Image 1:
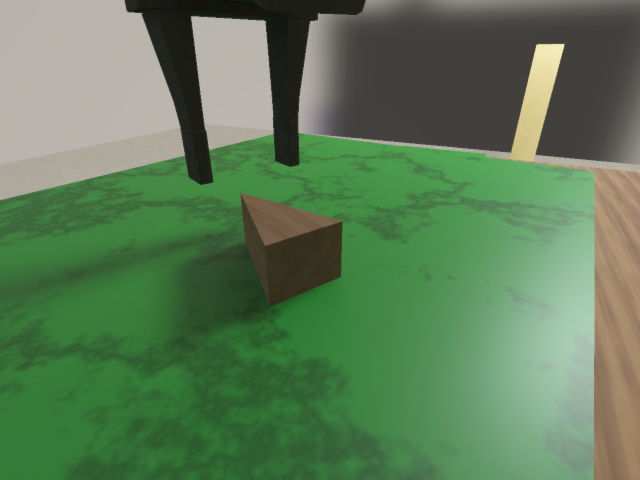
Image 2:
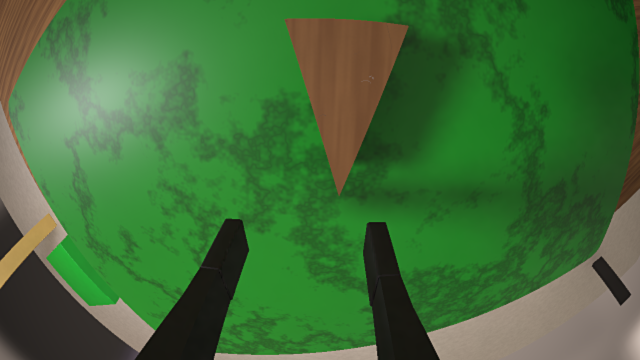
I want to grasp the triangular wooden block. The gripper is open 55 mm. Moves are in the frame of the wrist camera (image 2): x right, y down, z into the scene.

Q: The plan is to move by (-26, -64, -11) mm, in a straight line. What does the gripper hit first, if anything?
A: The triangular wooden block
